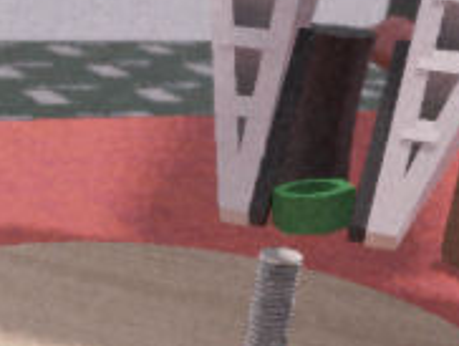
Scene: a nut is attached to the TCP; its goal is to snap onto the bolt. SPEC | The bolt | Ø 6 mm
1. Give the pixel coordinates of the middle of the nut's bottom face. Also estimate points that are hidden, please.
(312, 226)
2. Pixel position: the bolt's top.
(281, 254)
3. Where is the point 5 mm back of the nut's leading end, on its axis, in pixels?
(312, 188)
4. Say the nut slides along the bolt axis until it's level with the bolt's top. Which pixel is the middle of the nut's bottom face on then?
(307, 252)
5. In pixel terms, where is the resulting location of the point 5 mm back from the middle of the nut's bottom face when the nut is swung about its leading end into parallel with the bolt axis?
(319, 189)
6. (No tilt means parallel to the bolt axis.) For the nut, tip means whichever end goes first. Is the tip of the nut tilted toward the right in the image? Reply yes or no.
yes
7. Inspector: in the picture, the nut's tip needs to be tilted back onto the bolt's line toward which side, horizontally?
Left
